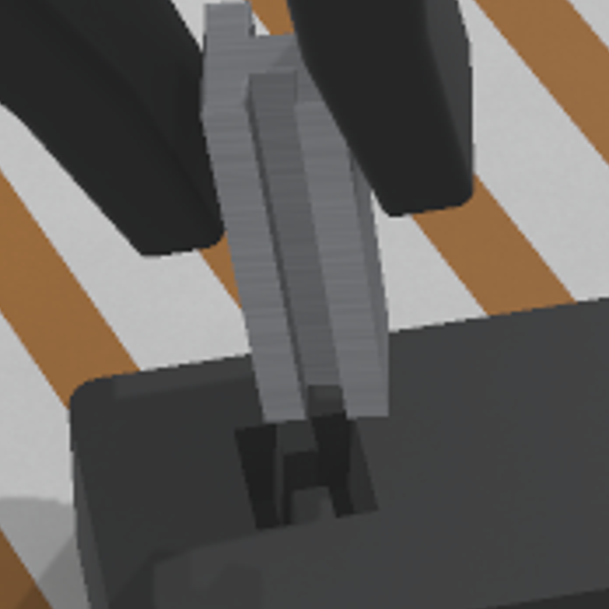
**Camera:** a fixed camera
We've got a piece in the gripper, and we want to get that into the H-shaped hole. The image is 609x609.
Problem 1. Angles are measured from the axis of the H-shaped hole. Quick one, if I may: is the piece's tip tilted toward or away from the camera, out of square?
Away

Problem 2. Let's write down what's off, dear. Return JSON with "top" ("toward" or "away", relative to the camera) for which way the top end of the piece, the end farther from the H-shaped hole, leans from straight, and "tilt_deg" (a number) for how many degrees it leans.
{"top": "toward", "tilt_deg": 2}

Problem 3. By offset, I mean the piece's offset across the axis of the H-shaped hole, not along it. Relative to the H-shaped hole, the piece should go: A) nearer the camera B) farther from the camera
A

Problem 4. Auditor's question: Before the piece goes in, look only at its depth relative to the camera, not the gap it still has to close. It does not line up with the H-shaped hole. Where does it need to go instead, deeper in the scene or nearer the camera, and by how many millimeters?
Nearer the camera, 2.4 mm

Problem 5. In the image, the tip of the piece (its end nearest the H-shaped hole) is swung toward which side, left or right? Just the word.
right

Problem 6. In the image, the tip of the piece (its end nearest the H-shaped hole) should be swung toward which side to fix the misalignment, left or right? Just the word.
left

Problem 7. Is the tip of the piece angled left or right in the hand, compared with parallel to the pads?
Left

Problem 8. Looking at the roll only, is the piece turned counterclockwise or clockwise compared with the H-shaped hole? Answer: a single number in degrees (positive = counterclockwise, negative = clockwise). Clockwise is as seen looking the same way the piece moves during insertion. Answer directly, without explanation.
-13

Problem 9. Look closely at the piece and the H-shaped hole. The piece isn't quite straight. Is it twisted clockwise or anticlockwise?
clockwise

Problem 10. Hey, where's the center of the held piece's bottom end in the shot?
(327, 369)

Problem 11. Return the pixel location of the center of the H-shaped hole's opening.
(305, 470)

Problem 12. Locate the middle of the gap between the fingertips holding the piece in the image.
(301, 147)

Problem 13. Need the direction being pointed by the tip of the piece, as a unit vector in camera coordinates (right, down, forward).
[0.16, 0.47, 0.87]

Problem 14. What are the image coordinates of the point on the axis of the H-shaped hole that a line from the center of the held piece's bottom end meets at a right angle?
(309, 391)

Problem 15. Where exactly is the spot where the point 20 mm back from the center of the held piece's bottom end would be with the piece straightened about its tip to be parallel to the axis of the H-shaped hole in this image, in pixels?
(335, 221)

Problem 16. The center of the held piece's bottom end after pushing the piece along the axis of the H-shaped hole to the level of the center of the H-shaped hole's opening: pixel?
(323, 448)

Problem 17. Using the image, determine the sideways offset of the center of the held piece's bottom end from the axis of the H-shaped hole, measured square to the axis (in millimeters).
2.8
